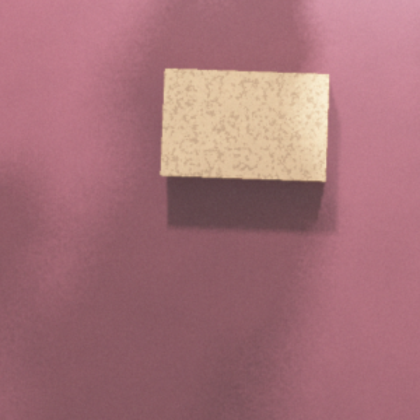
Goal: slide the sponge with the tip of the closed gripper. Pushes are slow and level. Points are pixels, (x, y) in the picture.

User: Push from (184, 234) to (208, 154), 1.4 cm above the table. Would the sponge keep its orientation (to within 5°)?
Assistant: No.
